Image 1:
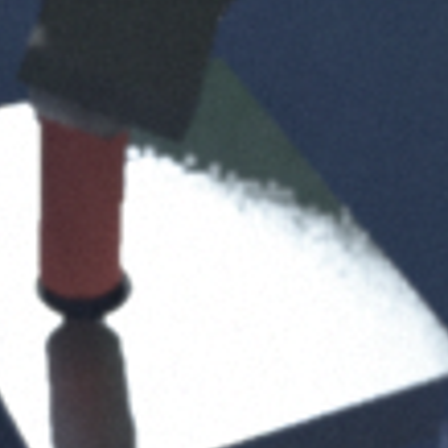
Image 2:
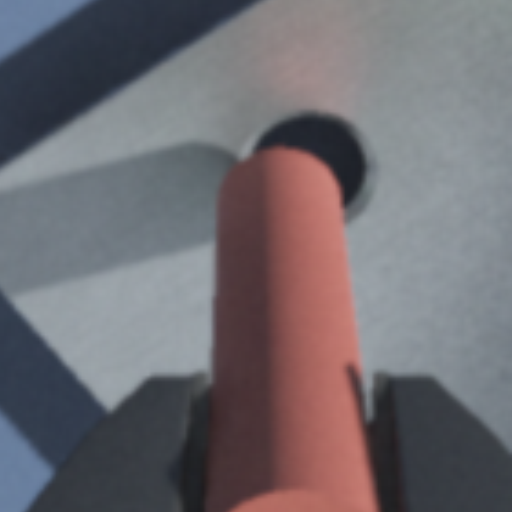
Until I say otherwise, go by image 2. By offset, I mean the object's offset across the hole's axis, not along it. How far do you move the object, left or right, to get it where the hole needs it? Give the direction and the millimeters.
4 mm right

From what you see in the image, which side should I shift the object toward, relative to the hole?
The right
